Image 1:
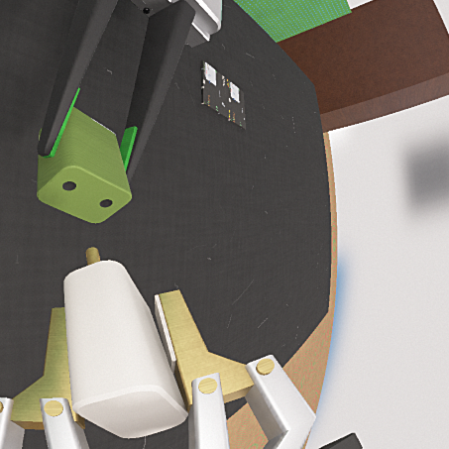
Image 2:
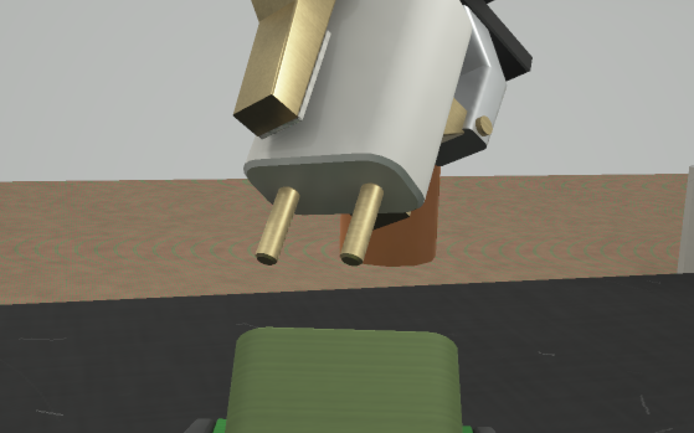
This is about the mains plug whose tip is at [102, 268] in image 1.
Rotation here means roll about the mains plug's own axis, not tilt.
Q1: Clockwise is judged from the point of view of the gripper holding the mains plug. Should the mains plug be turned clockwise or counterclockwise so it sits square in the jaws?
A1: clockwise
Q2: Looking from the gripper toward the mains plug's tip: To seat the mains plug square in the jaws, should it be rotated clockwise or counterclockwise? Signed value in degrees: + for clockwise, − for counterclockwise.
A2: +16
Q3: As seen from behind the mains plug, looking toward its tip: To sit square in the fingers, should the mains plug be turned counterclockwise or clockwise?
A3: clockwise
